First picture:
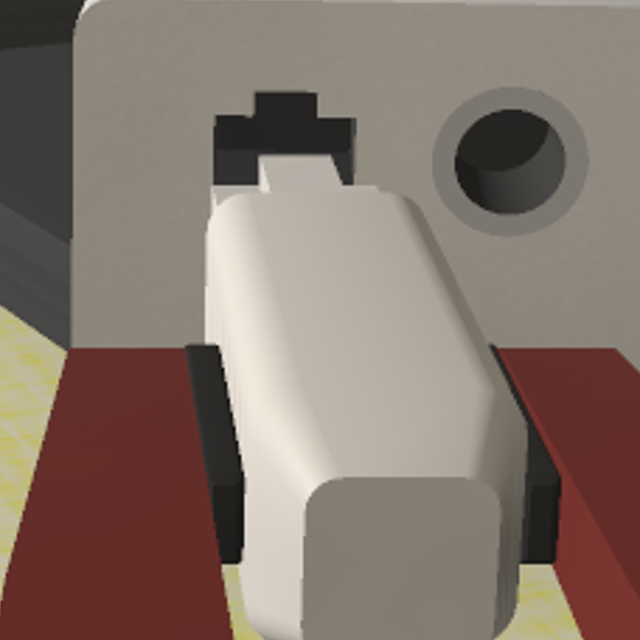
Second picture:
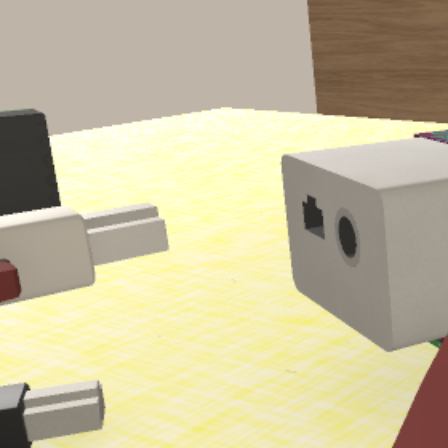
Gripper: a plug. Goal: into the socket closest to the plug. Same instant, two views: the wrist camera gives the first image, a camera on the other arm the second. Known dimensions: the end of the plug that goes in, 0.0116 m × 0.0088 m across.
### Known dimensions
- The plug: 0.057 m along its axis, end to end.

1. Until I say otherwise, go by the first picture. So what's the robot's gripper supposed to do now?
Tilt the plug's rear end 6 degrees left, pivoting on its leading end. Move the plug 0.7 mm left and 3.9 mm toward the bottom of the picture. Then slide it straight in.
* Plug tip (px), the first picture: (292, 228)
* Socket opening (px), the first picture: (284, 156)
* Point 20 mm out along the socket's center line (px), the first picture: (282, 223)
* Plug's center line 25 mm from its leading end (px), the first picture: (330, 350)
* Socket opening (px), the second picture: (313, 220)
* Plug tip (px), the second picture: (157, 229)
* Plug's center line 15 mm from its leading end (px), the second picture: (81, 244)
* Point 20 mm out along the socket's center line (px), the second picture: (227, 234)
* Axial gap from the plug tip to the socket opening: 34.4 mm
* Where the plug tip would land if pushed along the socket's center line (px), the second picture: (313, 204)
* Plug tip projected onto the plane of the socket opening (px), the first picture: (293, 112)
